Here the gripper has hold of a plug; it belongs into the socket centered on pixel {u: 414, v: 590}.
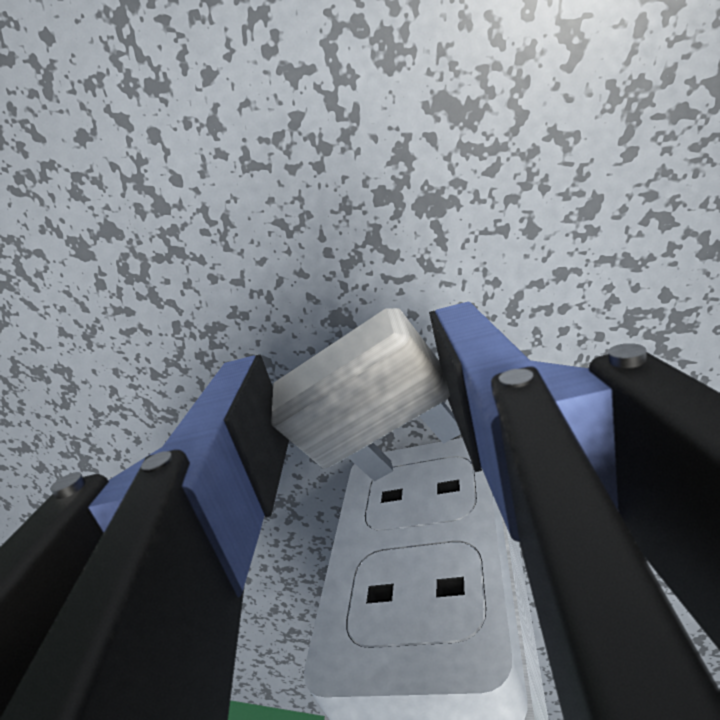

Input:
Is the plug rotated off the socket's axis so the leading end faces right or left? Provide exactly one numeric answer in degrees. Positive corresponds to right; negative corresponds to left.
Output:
+17
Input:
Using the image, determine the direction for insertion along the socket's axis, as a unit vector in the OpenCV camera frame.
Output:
[0.34, 0.83, 0.43]
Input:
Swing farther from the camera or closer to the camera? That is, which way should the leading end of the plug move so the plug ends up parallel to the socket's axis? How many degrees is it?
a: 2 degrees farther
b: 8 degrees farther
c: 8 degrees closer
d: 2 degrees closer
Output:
c
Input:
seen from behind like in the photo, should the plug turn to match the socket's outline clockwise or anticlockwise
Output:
clockwise
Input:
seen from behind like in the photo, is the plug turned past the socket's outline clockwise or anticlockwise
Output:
anticlockwise
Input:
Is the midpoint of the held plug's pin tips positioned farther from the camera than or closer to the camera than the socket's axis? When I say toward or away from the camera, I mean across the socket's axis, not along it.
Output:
farther
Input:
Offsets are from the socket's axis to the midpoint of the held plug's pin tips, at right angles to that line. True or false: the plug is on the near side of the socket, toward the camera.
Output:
False
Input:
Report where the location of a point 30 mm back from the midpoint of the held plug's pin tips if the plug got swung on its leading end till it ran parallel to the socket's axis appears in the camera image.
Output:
(382, 359)
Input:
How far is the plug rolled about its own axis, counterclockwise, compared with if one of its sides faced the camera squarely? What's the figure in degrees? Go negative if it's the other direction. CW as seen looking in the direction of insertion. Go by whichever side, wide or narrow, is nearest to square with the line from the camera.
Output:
-21
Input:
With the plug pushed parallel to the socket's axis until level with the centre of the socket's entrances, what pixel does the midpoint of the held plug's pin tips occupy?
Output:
(458, 560)
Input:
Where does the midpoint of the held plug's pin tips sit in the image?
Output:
(417, 453)
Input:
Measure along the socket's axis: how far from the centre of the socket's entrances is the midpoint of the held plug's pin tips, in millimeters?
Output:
44 mm
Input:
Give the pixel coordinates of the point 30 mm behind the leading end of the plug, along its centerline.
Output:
(353, 385)
